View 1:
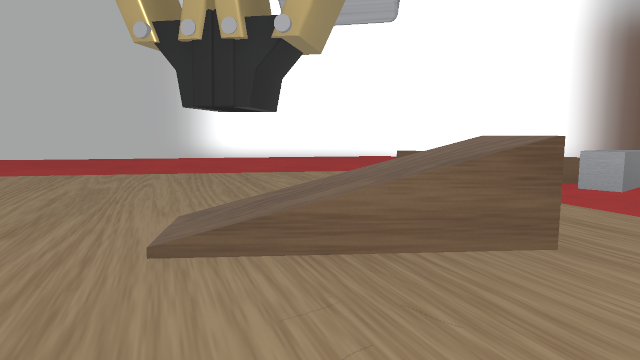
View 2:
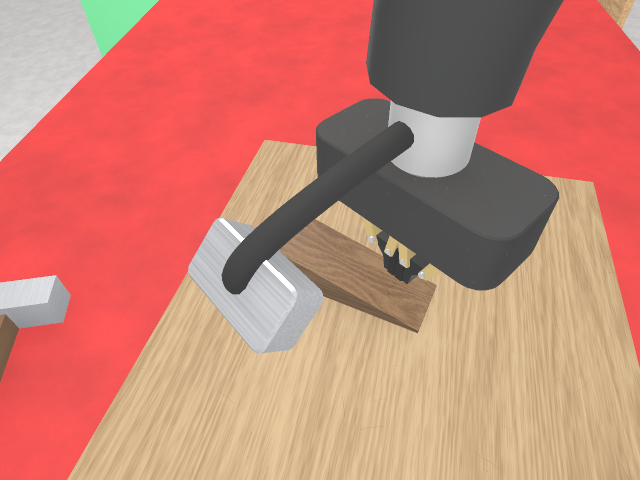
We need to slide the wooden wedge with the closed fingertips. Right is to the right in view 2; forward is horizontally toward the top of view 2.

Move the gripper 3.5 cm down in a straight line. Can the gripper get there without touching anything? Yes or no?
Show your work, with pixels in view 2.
Path of the gripper's tip: [406, 266] to [400, 296]
Height above the table: 4.0 cm to 0.5 cm
After 2.9 cm, a finger hits the wooden wedge at [381, 291].
Answer: No
